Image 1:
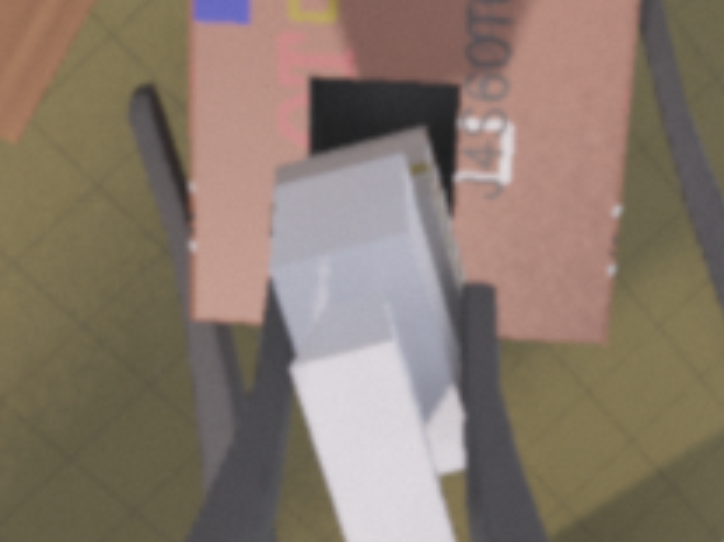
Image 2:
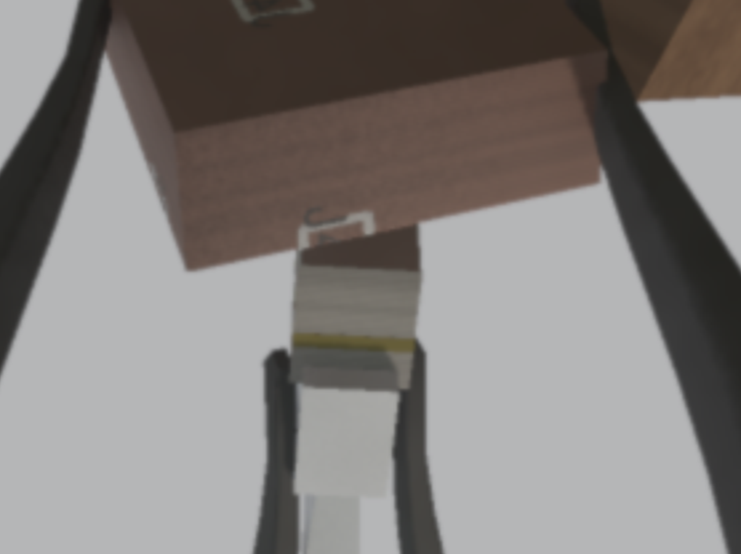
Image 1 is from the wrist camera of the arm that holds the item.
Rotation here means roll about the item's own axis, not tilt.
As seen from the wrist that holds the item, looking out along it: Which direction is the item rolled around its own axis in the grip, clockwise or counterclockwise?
Counterclockwise
